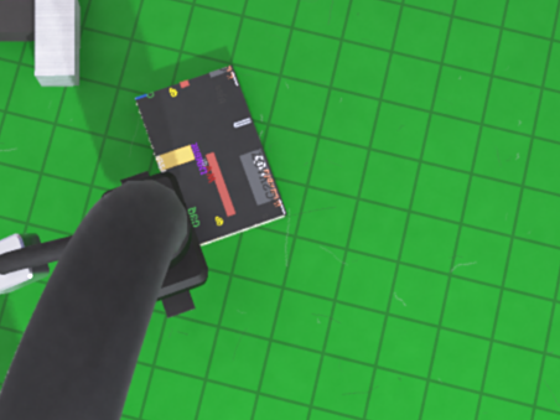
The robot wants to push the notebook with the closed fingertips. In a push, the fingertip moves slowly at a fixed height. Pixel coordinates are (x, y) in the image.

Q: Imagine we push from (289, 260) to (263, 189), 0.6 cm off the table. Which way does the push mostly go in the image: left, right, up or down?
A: up

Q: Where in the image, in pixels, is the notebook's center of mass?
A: (210, 156)

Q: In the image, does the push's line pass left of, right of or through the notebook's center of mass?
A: Right of it

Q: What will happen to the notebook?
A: It slides, and turns counterclockwise by about 10° (seen from above).
